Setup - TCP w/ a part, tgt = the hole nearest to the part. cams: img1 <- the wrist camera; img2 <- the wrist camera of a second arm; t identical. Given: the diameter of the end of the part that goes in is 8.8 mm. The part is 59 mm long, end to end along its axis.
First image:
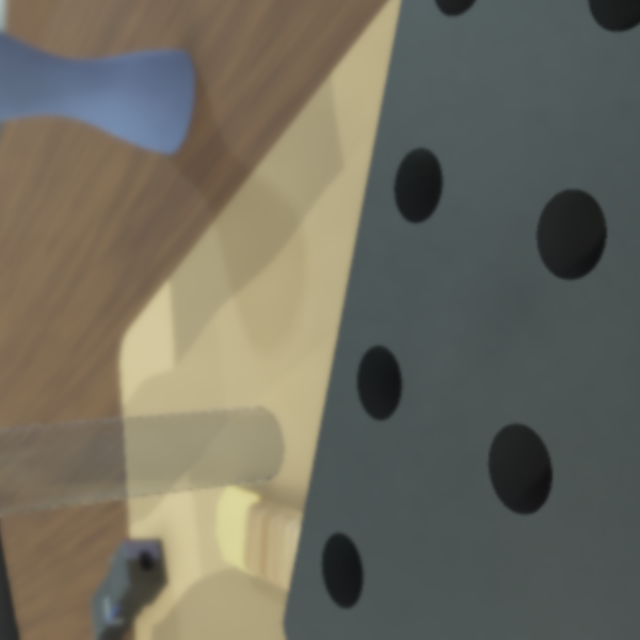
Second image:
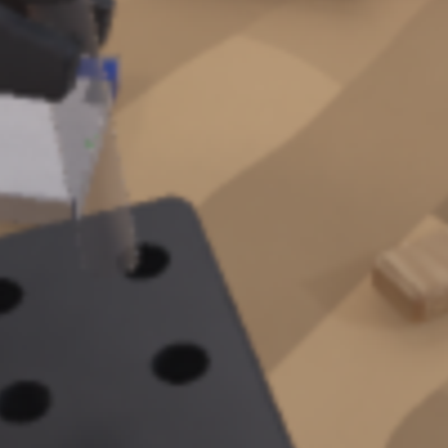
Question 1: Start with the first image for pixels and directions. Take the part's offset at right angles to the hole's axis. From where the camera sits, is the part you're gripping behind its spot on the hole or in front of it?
In front
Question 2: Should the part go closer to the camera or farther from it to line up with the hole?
Farther
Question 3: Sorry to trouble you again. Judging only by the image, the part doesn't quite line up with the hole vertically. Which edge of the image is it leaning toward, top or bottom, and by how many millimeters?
Bottom, 7.4 mm
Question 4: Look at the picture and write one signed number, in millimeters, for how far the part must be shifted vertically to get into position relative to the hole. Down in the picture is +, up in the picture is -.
-7.4 mm
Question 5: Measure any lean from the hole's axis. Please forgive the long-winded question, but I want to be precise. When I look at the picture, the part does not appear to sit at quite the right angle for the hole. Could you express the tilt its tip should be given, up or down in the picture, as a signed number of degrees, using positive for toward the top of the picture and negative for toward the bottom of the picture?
-5°
